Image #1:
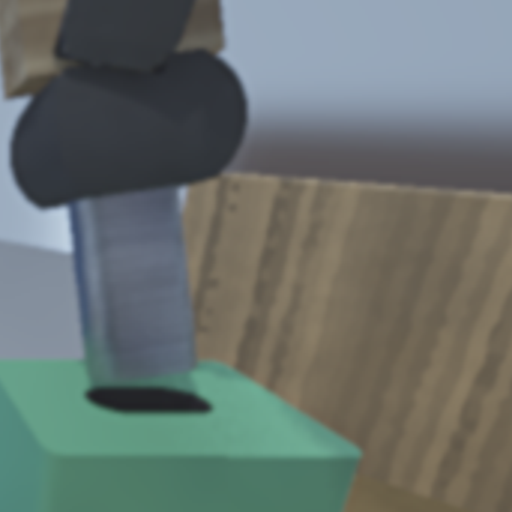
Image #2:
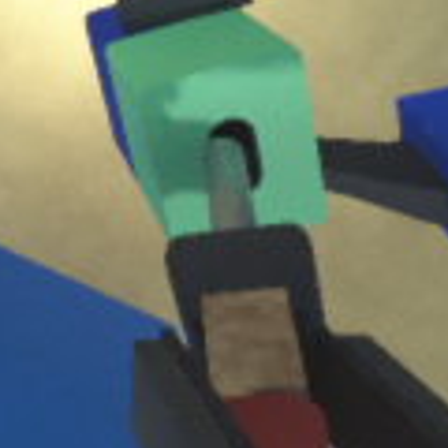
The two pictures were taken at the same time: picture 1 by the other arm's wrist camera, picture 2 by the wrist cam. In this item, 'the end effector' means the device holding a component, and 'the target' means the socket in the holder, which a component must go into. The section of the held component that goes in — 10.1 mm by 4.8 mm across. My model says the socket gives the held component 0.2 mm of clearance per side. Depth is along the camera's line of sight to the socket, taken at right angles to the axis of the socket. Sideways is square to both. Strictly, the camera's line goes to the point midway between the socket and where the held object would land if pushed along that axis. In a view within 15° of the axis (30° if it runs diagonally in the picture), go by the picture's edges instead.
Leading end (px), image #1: (141, 373)
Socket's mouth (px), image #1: (147, 400)
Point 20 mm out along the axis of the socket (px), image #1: (188, 181)
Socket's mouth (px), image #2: (235, 158)
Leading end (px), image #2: (225, 168)
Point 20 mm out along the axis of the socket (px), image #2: (309, 246)
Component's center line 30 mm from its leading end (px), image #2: (260, 375)
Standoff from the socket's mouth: 1.8 mm
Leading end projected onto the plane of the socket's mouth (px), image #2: (219, 161)
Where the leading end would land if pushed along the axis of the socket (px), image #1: (138, 391)
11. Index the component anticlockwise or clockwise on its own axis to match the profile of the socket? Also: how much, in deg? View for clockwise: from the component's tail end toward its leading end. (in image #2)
Clockwise, 2 deg
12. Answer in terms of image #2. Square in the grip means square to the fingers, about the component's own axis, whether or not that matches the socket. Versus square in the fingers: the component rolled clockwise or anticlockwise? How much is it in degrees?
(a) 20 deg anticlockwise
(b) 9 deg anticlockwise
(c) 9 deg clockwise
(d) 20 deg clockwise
a
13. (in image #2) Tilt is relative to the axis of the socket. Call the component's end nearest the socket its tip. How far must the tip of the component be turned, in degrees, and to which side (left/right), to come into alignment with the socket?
17 degrees, left
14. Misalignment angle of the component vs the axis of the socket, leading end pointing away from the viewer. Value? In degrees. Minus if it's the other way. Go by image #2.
-1
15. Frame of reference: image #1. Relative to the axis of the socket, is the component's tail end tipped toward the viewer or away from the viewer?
Away
